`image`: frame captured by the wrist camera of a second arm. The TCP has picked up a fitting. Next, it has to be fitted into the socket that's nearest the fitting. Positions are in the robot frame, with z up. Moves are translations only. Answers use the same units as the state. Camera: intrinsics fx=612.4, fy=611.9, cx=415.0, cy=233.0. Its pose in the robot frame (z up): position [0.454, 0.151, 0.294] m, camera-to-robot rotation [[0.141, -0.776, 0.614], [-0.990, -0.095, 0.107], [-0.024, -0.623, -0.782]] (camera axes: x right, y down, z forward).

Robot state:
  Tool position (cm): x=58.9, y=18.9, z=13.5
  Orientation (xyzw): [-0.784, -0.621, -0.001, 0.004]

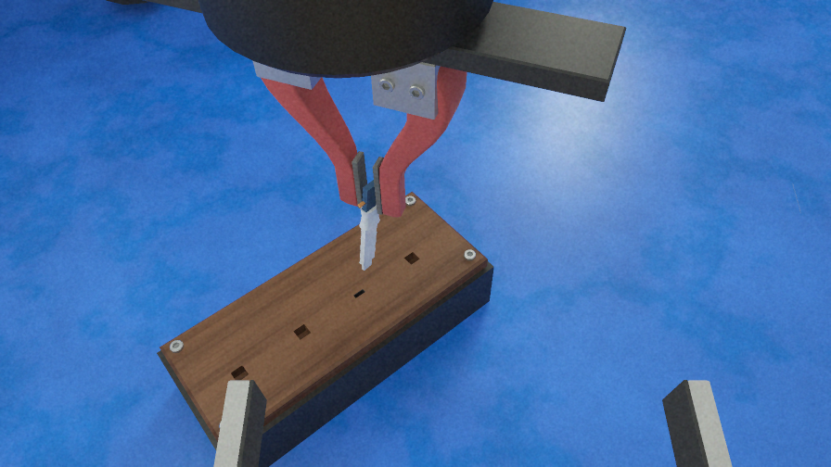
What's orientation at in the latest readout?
[-0.784, -0.621, -0.001, 0.004]
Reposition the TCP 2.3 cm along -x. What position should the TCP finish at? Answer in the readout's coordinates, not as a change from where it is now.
x=56.6, y=18.9, z=13.5
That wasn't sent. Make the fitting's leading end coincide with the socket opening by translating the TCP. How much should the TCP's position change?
x=-0.3, y=0.4, z=-1.6
